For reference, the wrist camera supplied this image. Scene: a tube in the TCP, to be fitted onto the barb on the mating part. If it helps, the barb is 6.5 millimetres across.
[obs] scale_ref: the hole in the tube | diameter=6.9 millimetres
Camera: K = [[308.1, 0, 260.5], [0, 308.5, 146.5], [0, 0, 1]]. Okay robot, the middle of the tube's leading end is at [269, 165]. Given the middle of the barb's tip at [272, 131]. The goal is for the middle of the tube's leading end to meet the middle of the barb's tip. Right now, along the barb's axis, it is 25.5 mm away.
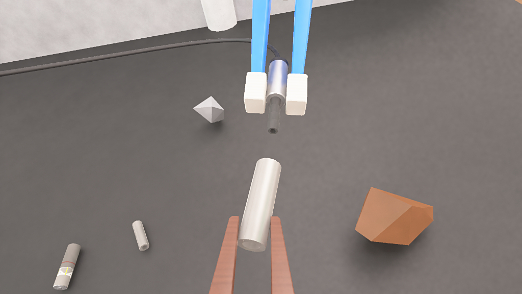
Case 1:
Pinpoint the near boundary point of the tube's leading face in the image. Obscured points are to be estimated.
[269, 157]

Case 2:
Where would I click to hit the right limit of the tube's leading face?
[281, 167]

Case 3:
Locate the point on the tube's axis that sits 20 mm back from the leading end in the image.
[260, 203]

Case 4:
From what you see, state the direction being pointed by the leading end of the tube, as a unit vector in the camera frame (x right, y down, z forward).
[0.20, -0.76, 0.61]

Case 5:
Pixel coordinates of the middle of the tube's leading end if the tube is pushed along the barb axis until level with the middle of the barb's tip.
[272, 125]

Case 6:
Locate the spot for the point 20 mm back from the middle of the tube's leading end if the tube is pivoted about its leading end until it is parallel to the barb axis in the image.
[265, 203]

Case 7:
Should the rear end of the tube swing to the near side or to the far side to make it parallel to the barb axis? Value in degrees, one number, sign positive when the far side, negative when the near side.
-1

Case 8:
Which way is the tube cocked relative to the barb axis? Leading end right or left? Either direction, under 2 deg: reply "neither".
Right

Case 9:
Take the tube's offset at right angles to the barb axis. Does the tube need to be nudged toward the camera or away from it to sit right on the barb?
Away from it

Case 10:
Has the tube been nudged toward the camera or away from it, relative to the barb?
Toward it
